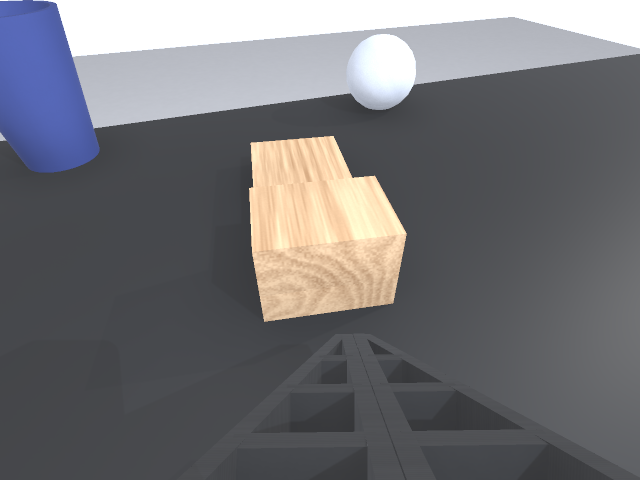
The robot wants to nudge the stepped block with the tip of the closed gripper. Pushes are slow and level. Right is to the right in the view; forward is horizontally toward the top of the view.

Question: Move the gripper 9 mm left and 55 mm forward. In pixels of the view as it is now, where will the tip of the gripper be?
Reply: [322, 239]

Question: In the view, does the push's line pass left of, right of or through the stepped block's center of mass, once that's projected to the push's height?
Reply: Through it

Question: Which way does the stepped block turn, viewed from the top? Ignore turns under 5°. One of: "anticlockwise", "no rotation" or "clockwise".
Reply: no rotation
